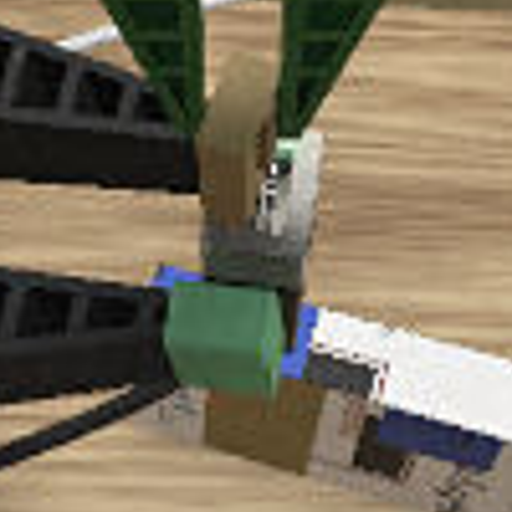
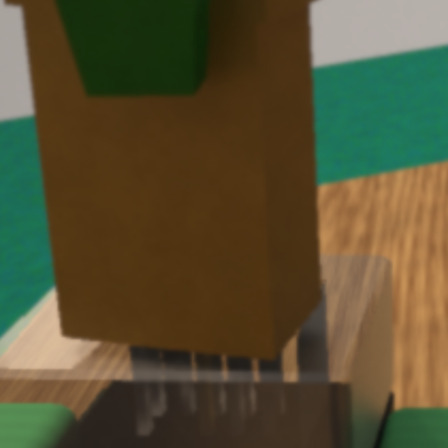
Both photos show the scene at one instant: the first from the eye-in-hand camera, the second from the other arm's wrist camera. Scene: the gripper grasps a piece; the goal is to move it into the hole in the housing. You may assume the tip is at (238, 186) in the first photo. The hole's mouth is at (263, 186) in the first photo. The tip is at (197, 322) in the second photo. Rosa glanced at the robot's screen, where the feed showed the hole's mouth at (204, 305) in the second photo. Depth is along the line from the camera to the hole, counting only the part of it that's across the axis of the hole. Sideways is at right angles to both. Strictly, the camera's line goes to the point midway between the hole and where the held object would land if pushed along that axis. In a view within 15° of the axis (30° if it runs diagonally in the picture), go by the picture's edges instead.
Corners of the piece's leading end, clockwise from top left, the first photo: (231, 142), (274, 154), (245, 231), (201, 218)
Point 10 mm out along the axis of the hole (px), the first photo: (265, 152)
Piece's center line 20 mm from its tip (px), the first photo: (238, 112)
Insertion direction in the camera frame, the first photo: [0.01, 0.41, 0.91]
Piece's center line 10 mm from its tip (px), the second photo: (185, 170)
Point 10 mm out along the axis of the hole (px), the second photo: (193, 161)
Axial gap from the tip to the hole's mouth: 0.9 mm
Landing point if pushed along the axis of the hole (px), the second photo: (198, 335)
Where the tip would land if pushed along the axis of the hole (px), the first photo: (238, 189)
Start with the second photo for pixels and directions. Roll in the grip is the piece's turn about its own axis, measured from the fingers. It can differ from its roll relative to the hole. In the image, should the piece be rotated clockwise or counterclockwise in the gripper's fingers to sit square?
counterclockwise
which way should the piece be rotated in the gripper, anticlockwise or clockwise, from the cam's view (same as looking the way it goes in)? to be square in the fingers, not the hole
anticlockwise
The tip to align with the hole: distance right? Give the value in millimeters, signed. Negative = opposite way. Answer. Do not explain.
0.5
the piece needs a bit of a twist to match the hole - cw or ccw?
ccw
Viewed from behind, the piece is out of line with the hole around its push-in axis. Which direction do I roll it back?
Counterclockwise
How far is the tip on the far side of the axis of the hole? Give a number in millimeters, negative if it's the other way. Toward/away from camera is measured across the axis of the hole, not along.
-3.6
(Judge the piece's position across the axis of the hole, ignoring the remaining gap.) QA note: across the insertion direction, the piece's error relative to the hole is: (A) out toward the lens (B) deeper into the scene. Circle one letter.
A
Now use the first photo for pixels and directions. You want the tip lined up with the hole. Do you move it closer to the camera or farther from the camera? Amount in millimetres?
Farther, 0.4 mm
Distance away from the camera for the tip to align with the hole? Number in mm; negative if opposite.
0.4
